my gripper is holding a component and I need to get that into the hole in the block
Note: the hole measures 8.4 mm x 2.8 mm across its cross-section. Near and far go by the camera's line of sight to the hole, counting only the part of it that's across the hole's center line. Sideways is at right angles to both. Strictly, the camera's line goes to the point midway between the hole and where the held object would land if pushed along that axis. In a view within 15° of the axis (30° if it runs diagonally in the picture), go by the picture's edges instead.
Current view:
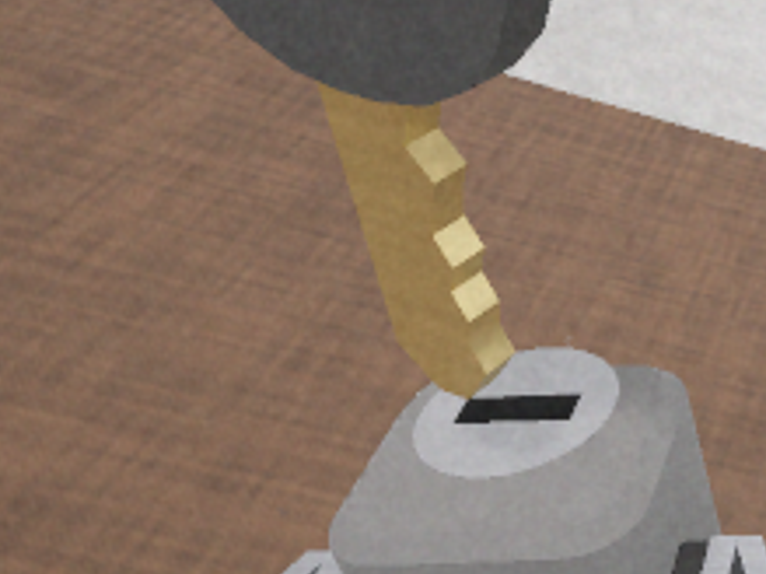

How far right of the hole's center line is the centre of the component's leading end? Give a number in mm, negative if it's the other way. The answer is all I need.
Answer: -2.4
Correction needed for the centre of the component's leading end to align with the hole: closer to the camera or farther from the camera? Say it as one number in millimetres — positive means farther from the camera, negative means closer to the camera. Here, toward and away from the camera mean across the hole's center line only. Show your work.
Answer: Leading end at (468, 383), hole at (518, 409)
Gap along the axis ≈ 6.6 mm
Pushed straight in, it lands at (494, 457)
Its miss has a component of 37.7 px closer to the camera
Scale that way ≈ 8.57 px/mm
Offset = 37.7 / 8.57 = 4.4 mm
So: 4.4
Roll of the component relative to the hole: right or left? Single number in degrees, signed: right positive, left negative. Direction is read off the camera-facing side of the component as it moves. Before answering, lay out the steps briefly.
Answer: Across its leading end, its midline runs from (454, 394) to (482, 373)
Matched to the hole, that would run from (461, 396) to (475, 371)
So it's rolled about 25° left
So: -25
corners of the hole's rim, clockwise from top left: (468, 398), (582, 394), (570, 420), (452, 424)
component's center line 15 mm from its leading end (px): (414, 192)
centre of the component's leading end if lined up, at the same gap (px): (494, 336)
